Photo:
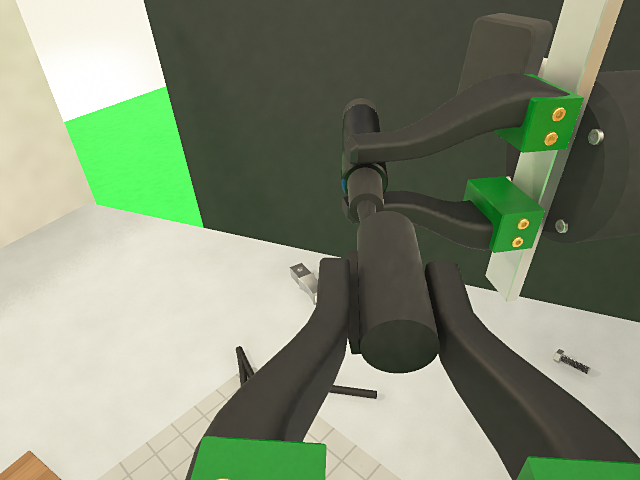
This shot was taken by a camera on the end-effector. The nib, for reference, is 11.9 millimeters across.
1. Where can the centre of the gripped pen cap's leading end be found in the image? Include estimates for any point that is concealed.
[385, 234]
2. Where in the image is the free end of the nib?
[367, 227]
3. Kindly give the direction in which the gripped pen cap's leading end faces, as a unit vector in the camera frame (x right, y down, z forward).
[0.07, -0.57, 0.82]
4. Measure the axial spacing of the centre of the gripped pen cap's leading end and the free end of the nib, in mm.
3 mm
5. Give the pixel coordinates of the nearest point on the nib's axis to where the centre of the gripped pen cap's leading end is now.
[368, 233]
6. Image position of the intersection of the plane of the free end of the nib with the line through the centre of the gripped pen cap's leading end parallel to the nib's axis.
[384, 229]
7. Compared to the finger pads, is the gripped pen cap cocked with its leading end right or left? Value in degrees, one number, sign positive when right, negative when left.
0.0
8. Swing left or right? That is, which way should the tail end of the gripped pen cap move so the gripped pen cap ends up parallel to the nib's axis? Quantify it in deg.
0.0 degrees
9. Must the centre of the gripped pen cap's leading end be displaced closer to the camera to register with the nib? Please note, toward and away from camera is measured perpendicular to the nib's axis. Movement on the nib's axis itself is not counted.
yes
